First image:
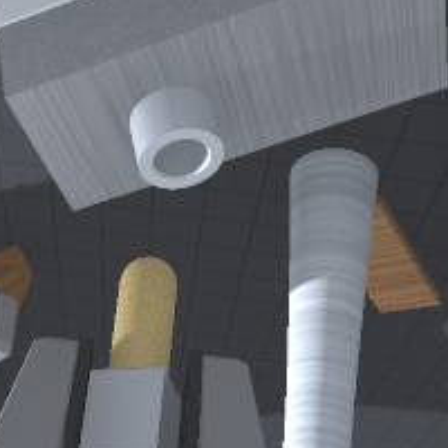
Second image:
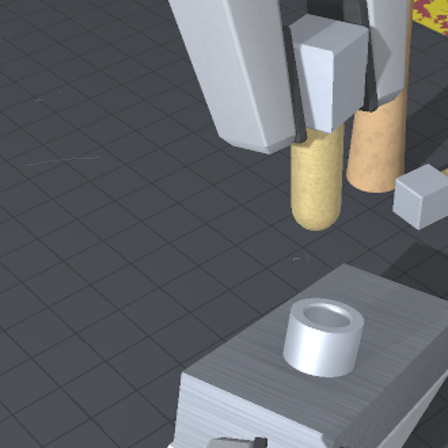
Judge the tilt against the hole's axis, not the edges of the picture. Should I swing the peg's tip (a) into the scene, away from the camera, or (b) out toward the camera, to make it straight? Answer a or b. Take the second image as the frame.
b

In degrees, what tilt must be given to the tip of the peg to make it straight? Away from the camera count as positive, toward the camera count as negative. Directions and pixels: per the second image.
-13.0°

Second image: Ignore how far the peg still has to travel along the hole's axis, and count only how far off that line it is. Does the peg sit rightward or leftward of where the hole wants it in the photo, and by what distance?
Leftward, 5.3 mm

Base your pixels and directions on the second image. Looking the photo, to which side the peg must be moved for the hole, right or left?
Right

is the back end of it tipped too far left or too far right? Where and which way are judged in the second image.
left

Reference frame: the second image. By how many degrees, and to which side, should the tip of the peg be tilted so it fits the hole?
8.0° to the left

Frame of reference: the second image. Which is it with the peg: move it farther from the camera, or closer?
Move it farther from the camera, 6.6 mm.

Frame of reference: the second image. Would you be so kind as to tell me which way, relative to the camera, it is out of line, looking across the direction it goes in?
Toward the camera
